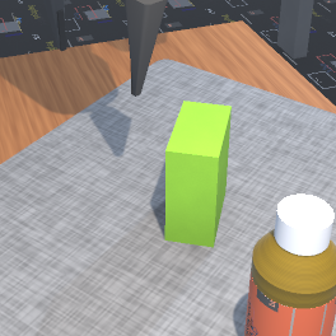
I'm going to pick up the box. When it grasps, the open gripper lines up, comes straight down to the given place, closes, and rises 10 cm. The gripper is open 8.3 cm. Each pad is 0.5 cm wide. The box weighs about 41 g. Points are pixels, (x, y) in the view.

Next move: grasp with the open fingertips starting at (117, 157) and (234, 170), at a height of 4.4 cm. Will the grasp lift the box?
Yes.
